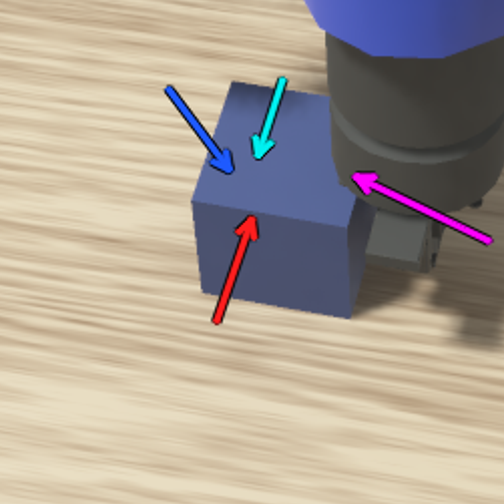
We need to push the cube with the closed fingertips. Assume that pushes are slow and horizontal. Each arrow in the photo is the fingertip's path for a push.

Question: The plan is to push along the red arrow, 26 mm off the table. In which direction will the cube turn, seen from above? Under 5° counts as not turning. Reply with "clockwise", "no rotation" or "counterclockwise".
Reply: clockwise
